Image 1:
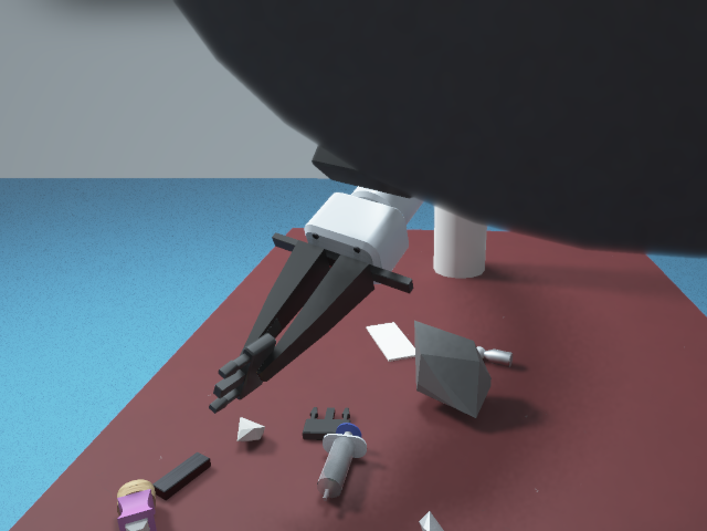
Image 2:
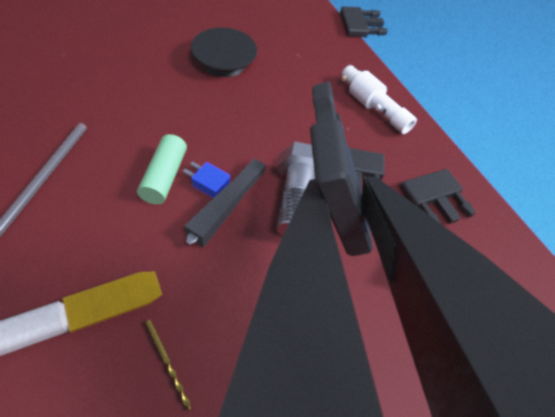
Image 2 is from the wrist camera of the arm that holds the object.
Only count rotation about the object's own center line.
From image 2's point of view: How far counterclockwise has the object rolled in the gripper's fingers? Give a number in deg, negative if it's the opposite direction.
+17

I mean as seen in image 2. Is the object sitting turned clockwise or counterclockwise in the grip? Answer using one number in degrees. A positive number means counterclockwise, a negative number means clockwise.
+17

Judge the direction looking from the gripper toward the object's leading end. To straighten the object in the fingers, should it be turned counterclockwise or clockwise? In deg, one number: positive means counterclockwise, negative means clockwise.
-17

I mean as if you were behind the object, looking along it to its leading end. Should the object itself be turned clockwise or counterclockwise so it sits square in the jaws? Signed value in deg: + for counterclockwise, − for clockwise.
-17
